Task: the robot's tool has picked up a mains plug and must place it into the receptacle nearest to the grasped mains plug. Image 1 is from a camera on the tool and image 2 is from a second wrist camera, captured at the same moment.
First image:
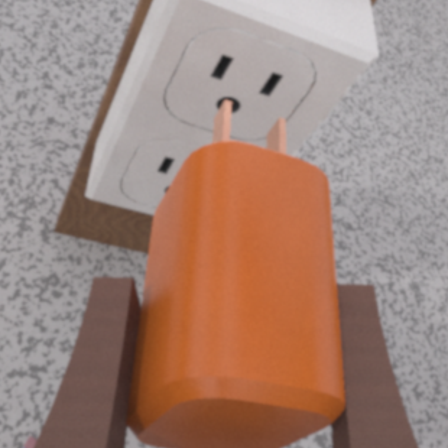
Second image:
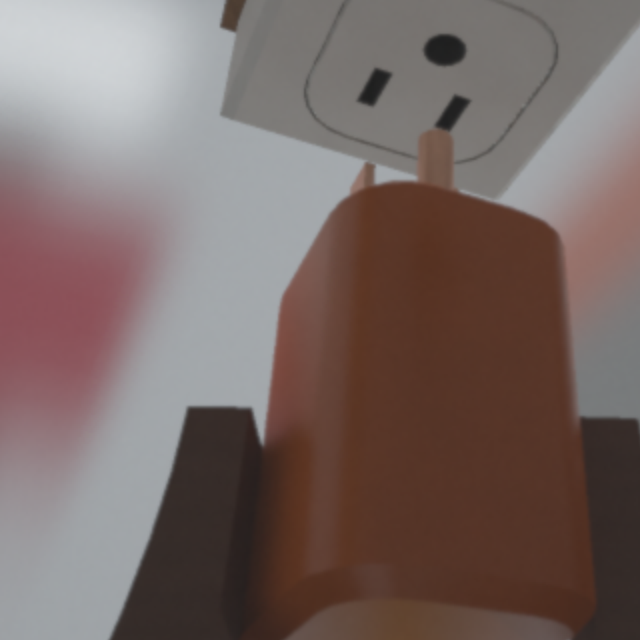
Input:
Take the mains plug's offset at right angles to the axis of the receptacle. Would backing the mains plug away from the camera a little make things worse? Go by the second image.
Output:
Yes
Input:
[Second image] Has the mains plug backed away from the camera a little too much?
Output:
Yes
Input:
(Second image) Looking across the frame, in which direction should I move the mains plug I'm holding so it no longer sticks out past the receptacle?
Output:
To the right.
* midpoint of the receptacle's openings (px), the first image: (237, 90)
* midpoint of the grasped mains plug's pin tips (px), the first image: (240, 131)
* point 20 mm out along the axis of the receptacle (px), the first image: (235, 154)
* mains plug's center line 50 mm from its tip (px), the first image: (232, 347)
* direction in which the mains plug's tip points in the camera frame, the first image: [0.02, -0.80, 0.59]
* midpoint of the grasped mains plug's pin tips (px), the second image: (418, 165)
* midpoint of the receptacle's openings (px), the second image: (427, 78)
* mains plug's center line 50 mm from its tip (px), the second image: (410, 515)
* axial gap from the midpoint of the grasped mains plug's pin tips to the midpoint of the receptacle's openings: 15.0 mm
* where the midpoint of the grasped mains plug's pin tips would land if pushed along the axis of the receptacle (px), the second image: (421, 88)
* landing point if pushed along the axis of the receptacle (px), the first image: (242, 83)
